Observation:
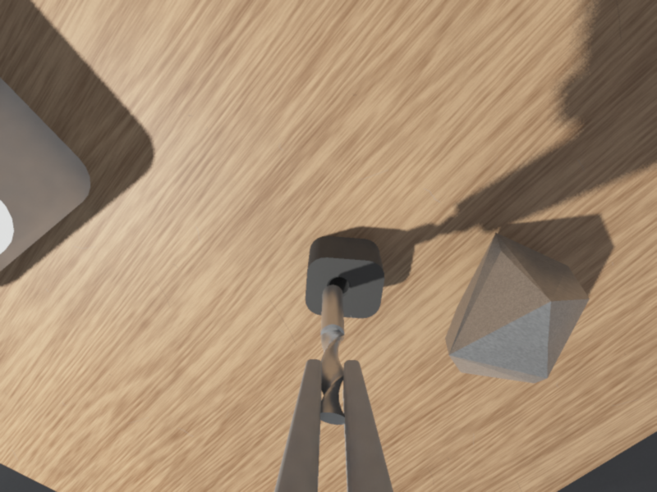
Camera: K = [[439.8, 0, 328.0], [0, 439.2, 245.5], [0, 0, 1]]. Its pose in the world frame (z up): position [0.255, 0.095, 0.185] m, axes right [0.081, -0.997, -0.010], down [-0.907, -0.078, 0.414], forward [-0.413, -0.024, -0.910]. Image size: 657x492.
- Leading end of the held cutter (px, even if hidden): (332, 293)
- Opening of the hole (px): (338, 286)
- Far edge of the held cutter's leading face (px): (332, 300)
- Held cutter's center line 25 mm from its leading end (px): (332, 325)
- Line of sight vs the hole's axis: 29.7 degrees
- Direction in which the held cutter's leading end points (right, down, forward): [0.01, -0.36, 0.93]
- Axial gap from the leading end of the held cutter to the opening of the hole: 0.008 m
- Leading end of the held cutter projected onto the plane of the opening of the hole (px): (332, 283)
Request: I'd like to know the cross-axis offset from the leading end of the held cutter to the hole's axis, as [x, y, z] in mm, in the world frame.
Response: [-1.2, -2.8, 0.0]
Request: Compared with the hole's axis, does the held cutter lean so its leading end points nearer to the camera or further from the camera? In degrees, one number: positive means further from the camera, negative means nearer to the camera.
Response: 3.3
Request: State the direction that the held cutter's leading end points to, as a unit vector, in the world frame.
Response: [-0.06, 0.00, -1.00]
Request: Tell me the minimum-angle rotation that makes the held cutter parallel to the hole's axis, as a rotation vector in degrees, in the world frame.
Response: [0, -3, 0]
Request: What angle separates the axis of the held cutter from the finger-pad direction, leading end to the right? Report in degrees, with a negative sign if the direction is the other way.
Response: 0.0
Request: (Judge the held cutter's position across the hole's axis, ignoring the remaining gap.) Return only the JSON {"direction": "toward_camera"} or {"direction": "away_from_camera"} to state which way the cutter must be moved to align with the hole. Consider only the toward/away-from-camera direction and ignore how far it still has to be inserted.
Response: {"direction": "away_from_camera"}
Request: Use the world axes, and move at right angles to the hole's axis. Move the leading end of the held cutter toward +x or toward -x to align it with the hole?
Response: -x
